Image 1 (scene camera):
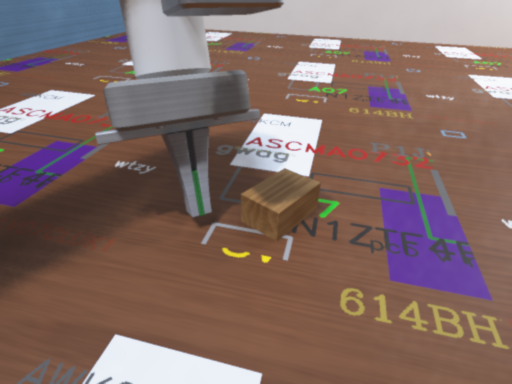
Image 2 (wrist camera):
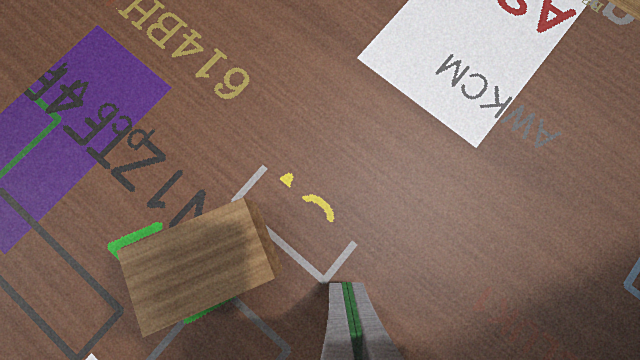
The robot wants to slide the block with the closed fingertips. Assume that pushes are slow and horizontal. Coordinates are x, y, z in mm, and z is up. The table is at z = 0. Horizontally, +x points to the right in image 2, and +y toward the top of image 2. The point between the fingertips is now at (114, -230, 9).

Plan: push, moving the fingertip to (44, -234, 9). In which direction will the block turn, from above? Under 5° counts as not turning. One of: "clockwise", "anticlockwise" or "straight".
clockwise

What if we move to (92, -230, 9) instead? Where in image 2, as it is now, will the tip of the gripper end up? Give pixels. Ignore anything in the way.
(289, 300)

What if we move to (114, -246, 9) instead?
(346, 343)
